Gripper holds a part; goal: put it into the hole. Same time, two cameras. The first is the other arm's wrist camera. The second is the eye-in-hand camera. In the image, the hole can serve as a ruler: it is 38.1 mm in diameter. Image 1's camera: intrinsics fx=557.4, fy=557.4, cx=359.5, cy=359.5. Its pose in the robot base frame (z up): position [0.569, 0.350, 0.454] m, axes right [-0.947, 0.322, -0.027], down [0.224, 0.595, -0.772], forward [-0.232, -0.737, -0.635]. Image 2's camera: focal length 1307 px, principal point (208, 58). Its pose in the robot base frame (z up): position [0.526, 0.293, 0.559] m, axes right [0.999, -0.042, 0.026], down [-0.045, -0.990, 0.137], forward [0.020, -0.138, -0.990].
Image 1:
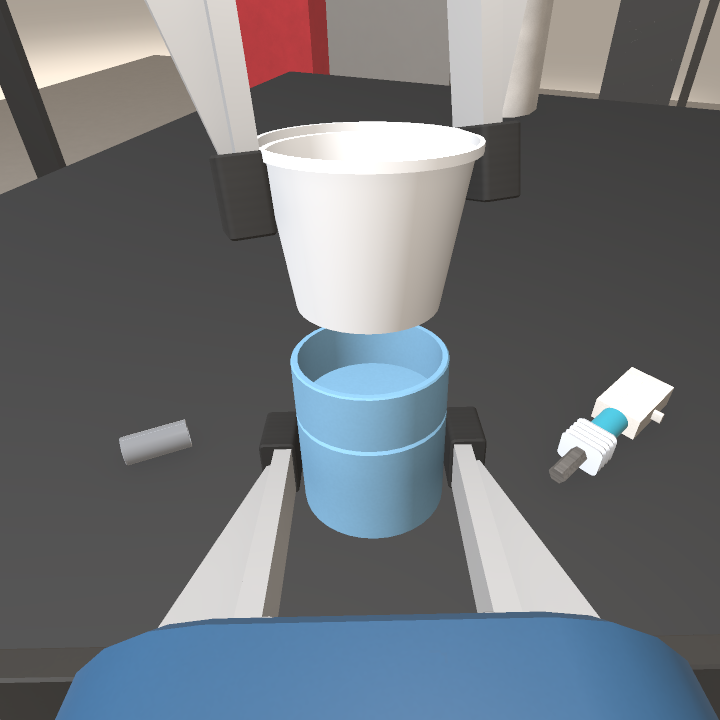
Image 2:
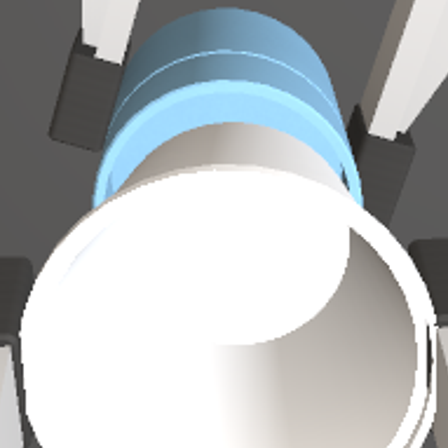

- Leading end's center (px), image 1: (367, 300)
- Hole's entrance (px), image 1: (369, 353)
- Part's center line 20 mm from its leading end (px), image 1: (367, 219)
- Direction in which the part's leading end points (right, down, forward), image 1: [0.01, 0.86, 0.51]
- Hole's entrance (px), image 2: (227, 210)
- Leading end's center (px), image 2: (234, 237)
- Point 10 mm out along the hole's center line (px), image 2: (228, 236)
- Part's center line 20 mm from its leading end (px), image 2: (231, 301)
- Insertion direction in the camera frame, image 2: [0.01, -0.27, 0.96]
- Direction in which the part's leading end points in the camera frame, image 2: [0.03, -0.27, 0.96]
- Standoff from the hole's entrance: 16 mm
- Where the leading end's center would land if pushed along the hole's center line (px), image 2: (232, 194)
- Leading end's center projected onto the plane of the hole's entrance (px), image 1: (369, 358)

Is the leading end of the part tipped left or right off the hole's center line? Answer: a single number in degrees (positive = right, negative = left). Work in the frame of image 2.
2

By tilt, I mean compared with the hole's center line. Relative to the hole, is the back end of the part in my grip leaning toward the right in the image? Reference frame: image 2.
No

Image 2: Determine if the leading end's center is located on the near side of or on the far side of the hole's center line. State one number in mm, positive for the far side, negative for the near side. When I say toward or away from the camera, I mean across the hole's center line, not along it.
-3

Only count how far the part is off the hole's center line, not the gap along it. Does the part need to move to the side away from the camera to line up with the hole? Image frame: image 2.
Yes
